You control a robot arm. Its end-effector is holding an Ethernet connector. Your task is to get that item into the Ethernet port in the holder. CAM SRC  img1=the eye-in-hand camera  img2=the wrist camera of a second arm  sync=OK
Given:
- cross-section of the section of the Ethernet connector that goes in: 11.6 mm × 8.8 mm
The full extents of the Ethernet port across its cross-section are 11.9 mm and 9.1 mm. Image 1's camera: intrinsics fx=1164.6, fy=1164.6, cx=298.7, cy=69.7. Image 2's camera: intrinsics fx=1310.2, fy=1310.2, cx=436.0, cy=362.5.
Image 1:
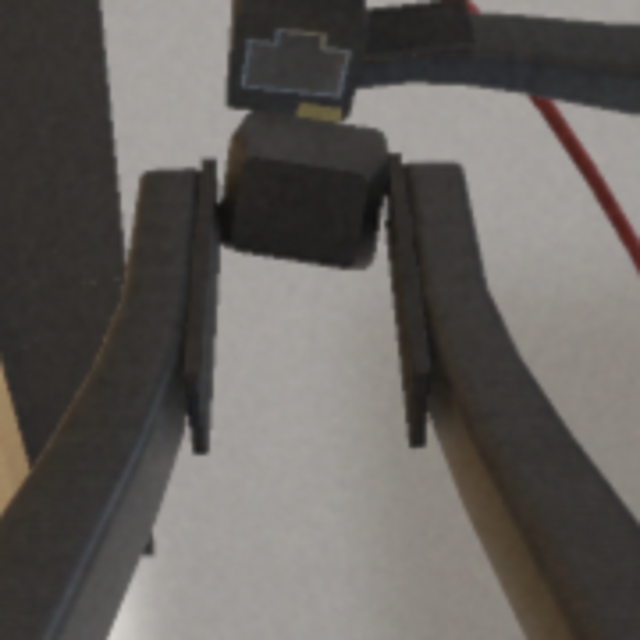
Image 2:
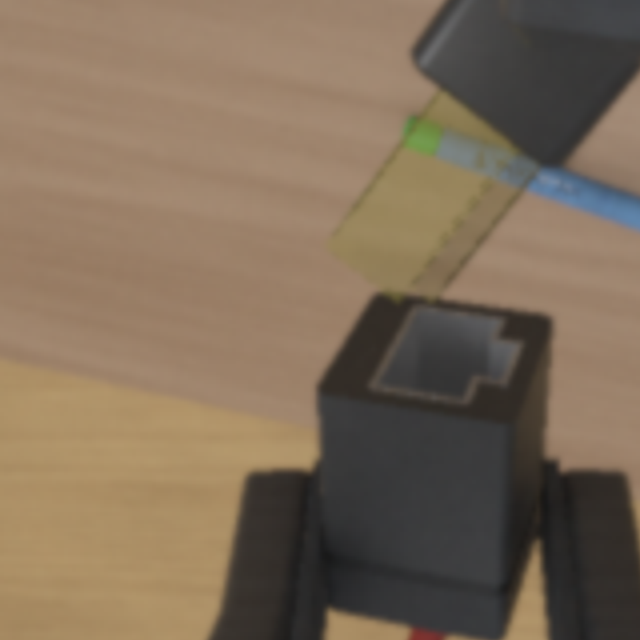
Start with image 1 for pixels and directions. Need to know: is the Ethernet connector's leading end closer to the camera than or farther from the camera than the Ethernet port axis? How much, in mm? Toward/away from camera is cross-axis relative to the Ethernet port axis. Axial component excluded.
farther, 4.3 mm
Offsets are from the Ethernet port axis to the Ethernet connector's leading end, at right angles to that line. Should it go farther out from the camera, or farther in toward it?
Farther in toward the camera, 4.3 mm.
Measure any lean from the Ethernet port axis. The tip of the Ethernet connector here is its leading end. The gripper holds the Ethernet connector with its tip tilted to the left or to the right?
The tip is tilted to the right.
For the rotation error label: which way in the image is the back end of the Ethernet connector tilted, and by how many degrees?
Left, 3°
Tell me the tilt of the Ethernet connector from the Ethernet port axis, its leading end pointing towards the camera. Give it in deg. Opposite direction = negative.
-34
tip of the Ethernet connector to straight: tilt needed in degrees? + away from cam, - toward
-34°
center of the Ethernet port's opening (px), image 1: [295, 68]
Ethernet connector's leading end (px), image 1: [314, 150]
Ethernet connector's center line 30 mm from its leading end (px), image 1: [301, 205]
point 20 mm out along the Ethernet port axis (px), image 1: [295, 182]
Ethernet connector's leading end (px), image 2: [380, 248]
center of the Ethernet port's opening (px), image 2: [439, 352]
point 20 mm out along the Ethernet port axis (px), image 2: [442, 117]
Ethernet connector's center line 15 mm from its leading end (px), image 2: [498, 92]
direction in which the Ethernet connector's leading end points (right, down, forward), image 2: [-0.57, 0.68, 0.46]
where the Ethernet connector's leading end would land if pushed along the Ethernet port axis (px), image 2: [382, 364]
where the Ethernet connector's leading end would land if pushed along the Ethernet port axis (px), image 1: [313, 94]
